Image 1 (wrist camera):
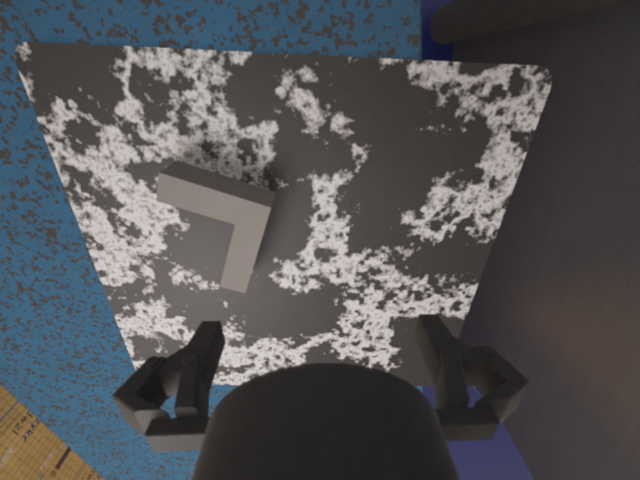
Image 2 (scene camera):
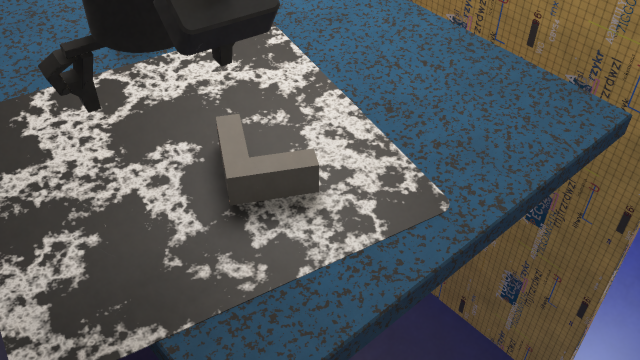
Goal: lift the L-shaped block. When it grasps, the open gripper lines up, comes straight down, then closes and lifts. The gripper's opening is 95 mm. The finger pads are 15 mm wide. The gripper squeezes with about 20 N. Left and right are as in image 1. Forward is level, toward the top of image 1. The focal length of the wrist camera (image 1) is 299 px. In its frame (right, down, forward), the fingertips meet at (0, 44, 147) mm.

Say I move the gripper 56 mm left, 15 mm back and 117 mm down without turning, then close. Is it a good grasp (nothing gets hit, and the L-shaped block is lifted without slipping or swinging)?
Yes

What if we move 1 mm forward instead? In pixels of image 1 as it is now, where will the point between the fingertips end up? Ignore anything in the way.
(320, 327)

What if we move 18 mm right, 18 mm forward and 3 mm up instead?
(359, 303)

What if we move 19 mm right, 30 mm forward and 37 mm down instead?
(353, 239)

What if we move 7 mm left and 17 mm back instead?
(305, 353)
